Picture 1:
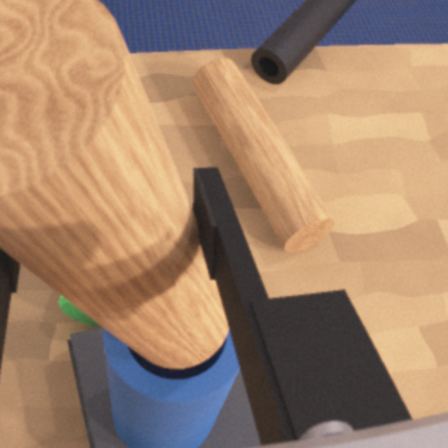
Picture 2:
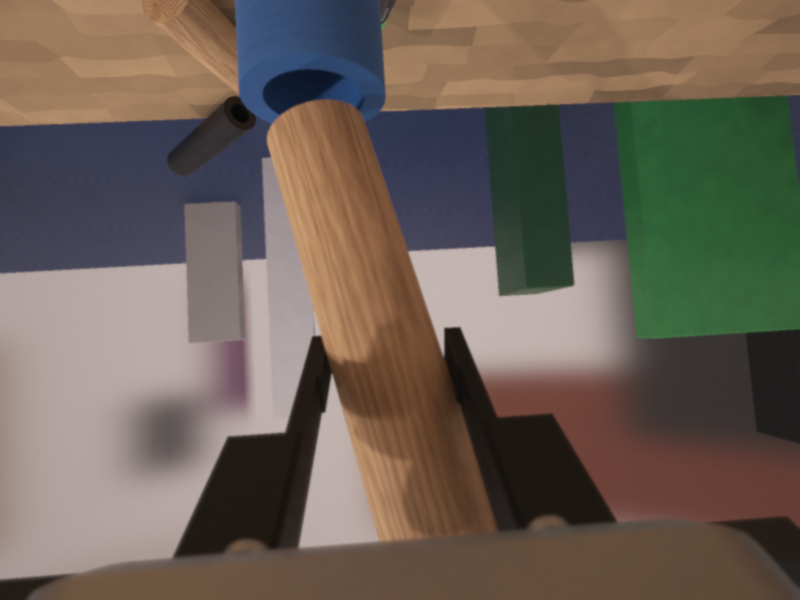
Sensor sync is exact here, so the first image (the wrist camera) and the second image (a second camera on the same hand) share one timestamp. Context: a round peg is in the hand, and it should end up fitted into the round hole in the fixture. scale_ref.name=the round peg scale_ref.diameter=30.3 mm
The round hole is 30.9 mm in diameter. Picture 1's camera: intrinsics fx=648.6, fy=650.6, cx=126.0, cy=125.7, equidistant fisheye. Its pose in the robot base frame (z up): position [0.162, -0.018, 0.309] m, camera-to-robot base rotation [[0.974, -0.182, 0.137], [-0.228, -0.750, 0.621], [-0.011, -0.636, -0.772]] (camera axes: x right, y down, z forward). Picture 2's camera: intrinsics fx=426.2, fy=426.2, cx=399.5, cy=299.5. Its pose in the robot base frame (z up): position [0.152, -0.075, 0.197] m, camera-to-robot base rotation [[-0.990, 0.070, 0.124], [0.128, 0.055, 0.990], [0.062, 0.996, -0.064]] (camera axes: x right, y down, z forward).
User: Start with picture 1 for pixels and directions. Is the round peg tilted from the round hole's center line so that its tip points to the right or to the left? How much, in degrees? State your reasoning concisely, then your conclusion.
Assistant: Tip at (177, 316)
50 mm back along its center line: (139, 266)
If it were straight, that would be at (190, 228)
The difference has a component of 45.1 px to the left
At about 4.6 px/mm, that's 45.1 / 4.6 = 9.8 mm
Its tail end leans asin(9.8 / 50) = 11° that way, so its tip points to the right
Final answer: 11 degrees right
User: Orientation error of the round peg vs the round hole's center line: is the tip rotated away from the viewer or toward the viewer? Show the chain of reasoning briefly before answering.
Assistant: Tip at (177, 316)
50 mm back along its center line: (139, 266)
If it were straight, that would be at (190, 228)
The difference has a component of 40.5 px toward the viewer
At about 4.03 px/mm, that's 40.5 / 4.03 = 10.0 mm
Its tail end leans asin(10.0 / 50) = 12° that way, so its tip points away from the viewer
Final answer: Away
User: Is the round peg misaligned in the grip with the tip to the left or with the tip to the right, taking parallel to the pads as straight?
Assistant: Right
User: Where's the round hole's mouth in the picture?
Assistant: (176, 331)
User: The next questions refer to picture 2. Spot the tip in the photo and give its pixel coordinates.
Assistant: (317, 134)
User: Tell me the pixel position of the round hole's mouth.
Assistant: (314, 99)
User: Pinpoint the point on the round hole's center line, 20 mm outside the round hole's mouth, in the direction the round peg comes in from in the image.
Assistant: (317, 162)
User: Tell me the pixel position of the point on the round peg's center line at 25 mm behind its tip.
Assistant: (339, 206)
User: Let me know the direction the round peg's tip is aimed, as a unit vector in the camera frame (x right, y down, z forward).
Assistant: [-0.30, -0.93, 0.20]
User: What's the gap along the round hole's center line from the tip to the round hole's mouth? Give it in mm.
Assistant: 11.2 mm
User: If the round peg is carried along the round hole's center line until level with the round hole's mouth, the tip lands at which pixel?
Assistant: (315, 99)
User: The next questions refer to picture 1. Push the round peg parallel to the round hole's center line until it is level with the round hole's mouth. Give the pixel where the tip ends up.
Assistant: (175, 330)
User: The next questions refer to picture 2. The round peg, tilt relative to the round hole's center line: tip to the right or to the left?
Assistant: Left
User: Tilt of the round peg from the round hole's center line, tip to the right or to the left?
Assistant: Left
